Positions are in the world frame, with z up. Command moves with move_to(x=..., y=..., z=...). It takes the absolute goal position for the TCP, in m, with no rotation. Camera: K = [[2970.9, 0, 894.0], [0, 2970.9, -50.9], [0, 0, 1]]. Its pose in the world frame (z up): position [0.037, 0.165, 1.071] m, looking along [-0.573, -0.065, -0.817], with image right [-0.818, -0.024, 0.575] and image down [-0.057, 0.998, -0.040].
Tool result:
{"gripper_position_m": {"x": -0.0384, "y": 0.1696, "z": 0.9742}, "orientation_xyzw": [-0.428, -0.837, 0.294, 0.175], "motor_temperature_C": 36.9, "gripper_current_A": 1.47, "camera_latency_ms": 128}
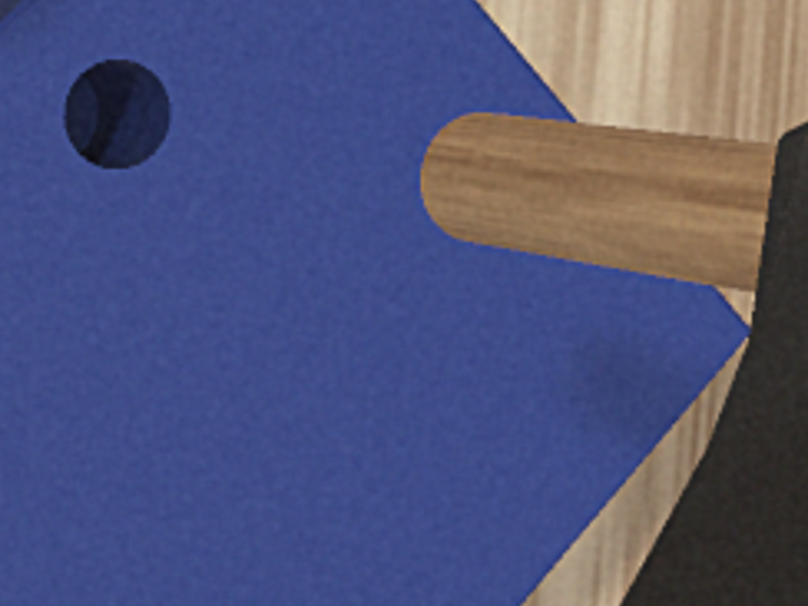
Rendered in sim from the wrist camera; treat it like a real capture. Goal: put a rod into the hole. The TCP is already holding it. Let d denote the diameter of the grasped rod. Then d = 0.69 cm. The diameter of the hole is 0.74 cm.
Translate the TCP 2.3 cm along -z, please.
move_to(x=-0.0384, y=0.1696, z=0.9512)
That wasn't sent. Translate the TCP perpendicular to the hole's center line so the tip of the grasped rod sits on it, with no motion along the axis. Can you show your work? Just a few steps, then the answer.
Now at {"x": -0.0384, "y": 0.1696, "z": 0.9742}
Move by {"x": 0.0012, "y": -0.0030, "z": 0.0000}
x: -0.0384 + 0.0012 = -0.0372
y: 0.1696 - 0.0030 = 0.1666
z: 0.9742 + 0.0000 = 0.9742
Final answer: move_to(x=-0.0372, y=0.1666, z=0.9742)
